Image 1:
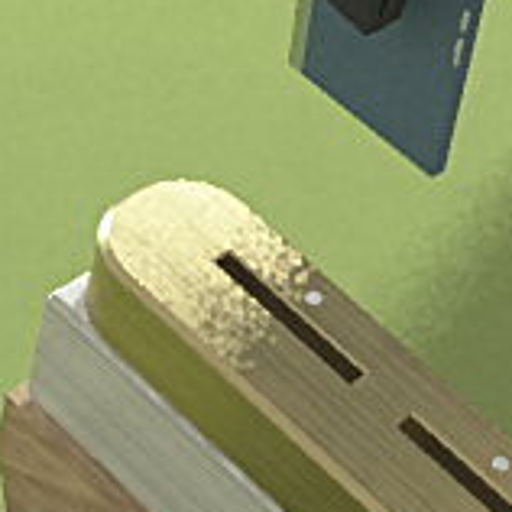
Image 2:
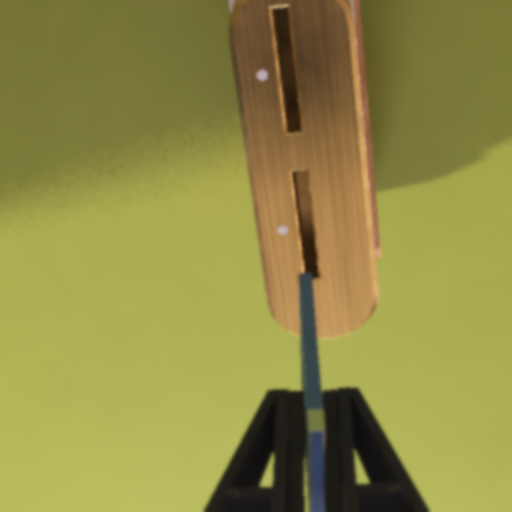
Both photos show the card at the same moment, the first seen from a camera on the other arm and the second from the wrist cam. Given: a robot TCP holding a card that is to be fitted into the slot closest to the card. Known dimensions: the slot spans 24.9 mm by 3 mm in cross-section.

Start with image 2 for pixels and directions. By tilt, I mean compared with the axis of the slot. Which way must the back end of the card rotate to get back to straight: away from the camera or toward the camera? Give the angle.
Toward the camera, 7°
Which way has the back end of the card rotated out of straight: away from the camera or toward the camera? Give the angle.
Away from the camera, 7°
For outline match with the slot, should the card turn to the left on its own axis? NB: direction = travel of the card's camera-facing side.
Yes
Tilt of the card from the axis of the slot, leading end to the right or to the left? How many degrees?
Left, 2 deg
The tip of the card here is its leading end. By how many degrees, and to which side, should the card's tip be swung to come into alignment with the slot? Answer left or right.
2 degrees, right
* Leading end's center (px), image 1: (364, 117)
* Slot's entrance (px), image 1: (289, 315)
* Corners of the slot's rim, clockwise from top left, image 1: (214, 260), (230, 250), (366, 372), (351, 383)
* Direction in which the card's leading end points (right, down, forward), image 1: [-0.13, 0.66, 0.74]
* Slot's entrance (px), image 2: (305, 227)
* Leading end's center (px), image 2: (306, 330)
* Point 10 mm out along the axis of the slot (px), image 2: (306, 252)
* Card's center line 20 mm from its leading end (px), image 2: (312, 424)
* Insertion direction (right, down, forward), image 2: [-0.04, -0.38, 0.93]
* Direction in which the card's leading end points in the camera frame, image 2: [-0.08, -0.49, 0.87]
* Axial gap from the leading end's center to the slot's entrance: 36 mm
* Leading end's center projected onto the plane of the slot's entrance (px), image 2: (305, 225)
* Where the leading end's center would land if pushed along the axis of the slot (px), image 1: (291, 317)
